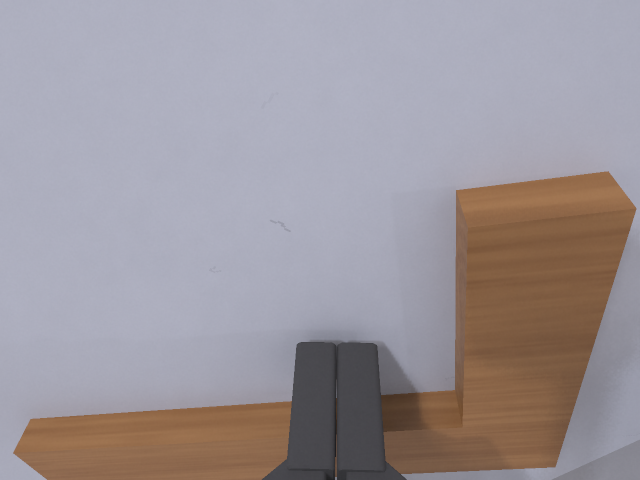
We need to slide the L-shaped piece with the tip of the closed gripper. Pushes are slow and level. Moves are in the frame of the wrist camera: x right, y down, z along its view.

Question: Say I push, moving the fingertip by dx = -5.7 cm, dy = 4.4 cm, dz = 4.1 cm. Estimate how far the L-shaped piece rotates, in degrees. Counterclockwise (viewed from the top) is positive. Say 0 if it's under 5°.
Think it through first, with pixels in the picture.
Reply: The push goes from (336, 372) to (169, 465).
In the picture, it goes mostly left.
The center of mass is at (338, 413). Projected to the push's height, it's at (338, 408).
The push's line passes above the center of mass.
Pushing left, above the center of mass, turns it counterclockwise.
Answer: 15
